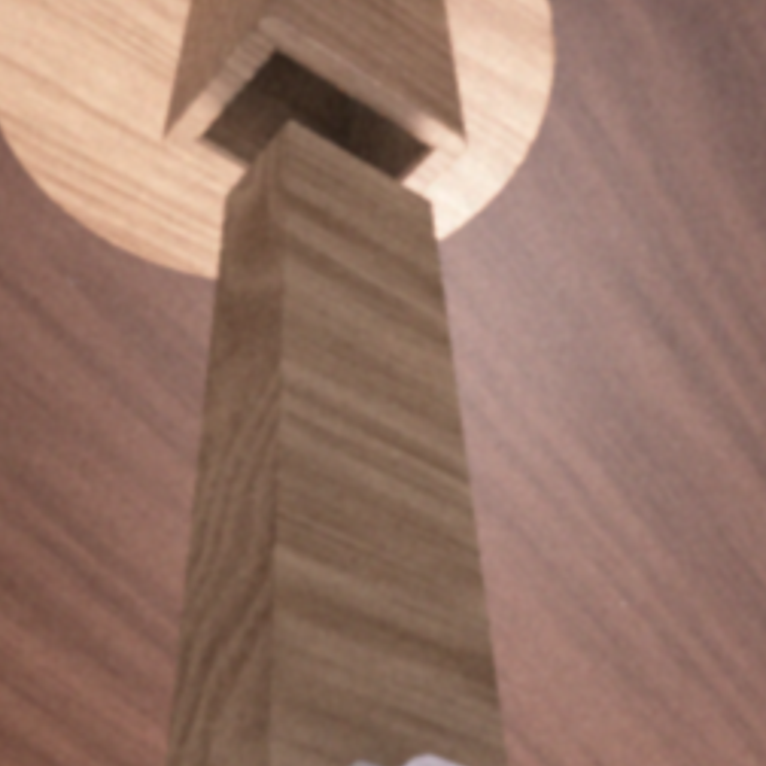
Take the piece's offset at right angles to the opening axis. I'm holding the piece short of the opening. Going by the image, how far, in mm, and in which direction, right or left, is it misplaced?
2.0 mm, right
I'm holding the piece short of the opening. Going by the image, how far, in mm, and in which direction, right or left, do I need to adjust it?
2.0 mm, left
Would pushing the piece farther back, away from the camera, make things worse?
Yes
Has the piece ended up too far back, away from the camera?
Yes
